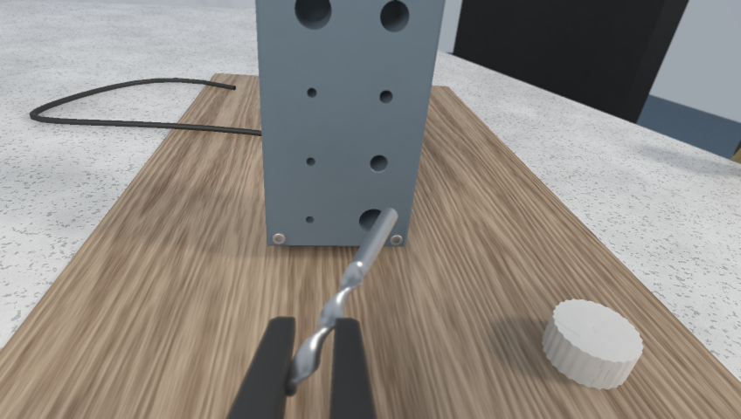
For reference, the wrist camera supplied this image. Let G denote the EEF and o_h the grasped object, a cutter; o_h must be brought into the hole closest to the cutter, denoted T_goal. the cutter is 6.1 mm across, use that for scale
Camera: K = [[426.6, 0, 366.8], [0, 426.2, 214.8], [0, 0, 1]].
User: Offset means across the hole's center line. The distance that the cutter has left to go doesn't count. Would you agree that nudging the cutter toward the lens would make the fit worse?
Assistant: No
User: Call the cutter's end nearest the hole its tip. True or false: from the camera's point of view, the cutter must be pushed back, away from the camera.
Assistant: False
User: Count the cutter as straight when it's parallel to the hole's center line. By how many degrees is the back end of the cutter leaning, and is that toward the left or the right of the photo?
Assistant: 23°, toward the left.
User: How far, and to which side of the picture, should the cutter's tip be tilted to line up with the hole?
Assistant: 23° to the left
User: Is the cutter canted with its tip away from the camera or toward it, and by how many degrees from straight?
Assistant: Tip away from the camera, 7°
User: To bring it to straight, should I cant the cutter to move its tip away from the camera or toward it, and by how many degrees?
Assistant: Tip toward the camera, 7°
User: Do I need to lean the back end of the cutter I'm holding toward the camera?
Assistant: No.
